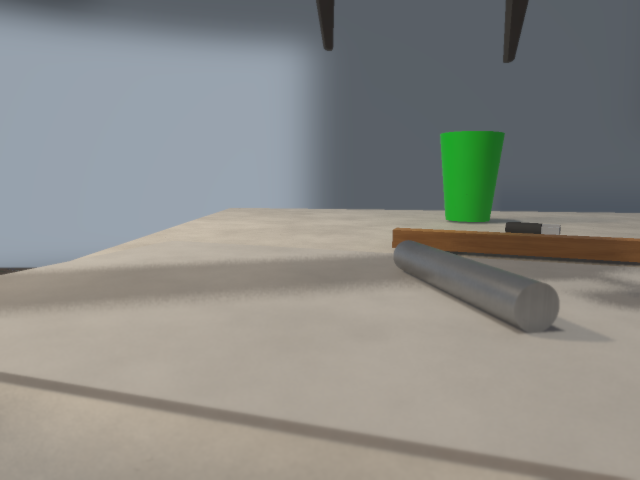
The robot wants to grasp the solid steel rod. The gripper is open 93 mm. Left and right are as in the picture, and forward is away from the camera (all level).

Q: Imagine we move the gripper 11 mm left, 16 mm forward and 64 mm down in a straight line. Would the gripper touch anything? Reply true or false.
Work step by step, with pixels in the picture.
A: Path of the gripper's tip: (422, 56) to (391, 183)
Height above the table: 111 mm to 47 mm
Nothing is in the way.
Answer: false
